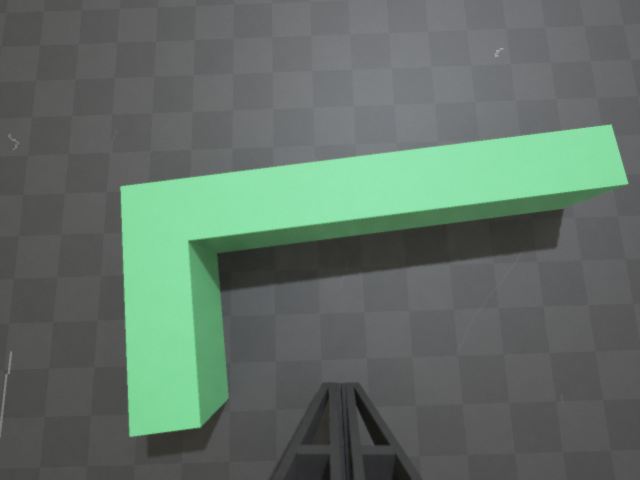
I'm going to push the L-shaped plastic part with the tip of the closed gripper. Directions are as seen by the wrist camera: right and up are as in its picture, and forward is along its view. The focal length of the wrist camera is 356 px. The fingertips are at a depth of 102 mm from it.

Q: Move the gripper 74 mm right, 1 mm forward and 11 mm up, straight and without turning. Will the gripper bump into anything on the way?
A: No
